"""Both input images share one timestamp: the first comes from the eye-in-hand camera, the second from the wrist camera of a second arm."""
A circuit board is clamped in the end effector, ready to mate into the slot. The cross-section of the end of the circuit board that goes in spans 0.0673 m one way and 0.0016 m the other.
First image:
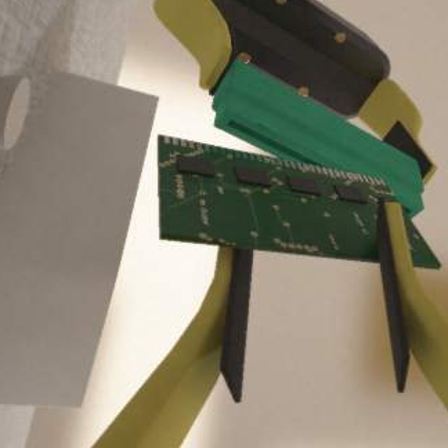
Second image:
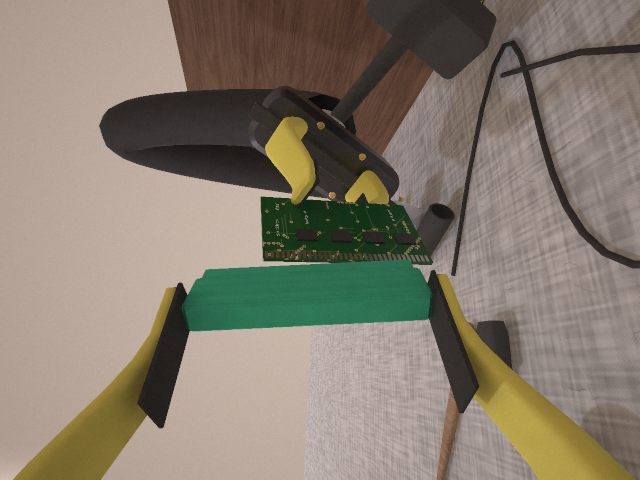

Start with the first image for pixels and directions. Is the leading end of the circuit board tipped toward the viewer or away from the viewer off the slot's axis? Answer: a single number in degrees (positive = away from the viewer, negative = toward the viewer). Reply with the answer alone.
10

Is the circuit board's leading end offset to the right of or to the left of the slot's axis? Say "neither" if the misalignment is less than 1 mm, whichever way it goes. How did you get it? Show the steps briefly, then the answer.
Leading end at (282, 161), slot at (329, 172)
Gap along the axis ≈ 5.6 mm
Pushed straight in, it lands at (283, 147)
Its miss has a component of 45.7 px to the left
Scale that way ≈ 3.39 px/mm
Offset = 45.7 / 3.39 = 13.5 mm
=> left

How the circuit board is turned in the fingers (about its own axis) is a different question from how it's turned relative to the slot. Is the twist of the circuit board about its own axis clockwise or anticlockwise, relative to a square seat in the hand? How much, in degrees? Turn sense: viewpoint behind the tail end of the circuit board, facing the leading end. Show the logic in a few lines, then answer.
Across its leading end, its midline runs from (162, 137) to (378, 180)
Square in the fingers, that would run from (162, 185) to (390, 139)
So it's rolled about 26° clockwise
=> clockwise, 26 deg

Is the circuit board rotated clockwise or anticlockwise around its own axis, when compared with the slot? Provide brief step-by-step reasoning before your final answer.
Across its leading end, its midline runs from (162, 137) to (378, 180)
Matched to the slot, that would run from (171, 115) to (368, 196)
So it's rolled about 11° anticlockwise
=> anticlockwise

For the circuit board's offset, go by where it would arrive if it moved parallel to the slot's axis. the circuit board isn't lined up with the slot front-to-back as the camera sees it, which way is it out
forward, toward the camera

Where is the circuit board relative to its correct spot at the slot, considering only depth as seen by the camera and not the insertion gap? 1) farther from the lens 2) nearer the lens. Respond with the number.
2

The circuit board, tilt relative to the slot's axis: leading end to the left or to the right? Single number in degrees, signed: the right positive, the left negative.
-14

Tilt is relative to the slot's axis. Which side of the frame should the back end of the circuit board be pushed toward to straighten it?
Left
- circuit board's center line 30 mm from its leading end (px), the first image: (310, 230)
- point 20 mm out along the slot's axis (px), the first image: (332, 223)
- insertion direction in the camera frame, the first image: [-0.05, -0.69, 0.72]
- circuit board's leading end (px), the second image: (352, 262)
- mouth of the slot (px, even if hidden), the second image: (308, 273)
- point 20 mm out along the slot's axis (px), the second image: (308, 247)
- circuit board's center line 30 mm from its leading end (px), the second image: (338, 213)
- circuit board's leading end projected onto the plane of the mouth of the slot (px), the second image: (354, 269)

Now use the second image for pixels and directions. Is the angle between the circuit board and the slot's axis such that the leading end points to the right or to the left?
right

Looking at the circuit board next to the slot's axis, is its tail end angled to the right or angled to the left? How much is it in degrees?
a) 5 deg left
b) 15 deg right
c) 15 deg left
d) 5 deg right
a

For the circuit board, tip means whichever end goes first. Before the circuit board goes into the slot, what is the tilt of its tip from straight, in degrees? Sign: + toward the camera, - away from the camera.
-16°

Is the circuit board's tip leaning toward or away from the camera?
It's leaning away from the camera.
